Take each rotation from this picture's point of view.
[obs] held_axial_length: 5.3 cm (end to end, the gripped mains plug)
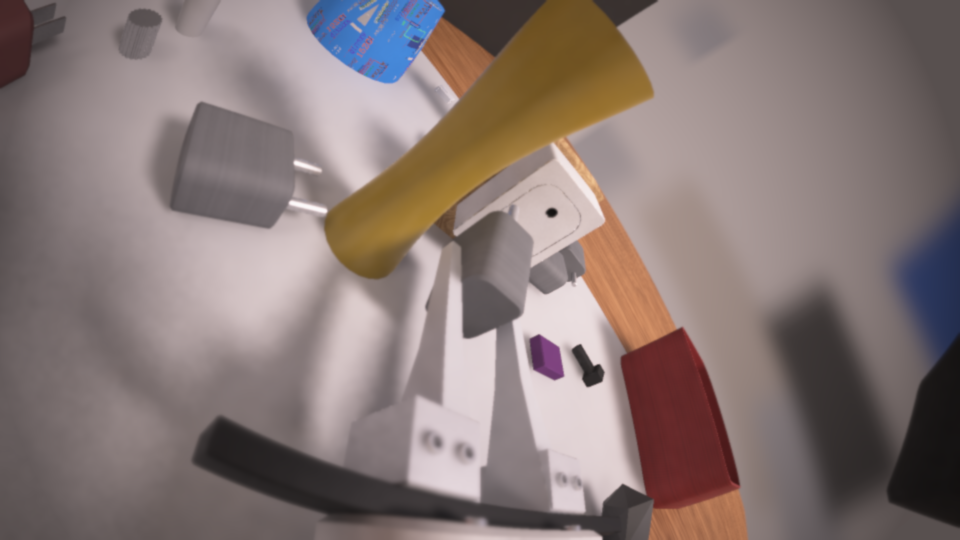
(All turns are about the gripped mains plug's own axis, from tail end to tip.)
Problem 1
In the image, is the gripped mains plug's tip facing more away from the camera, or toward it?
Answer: away

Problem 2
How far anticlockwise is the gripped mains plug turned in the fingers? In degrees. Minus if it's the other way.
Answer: 4
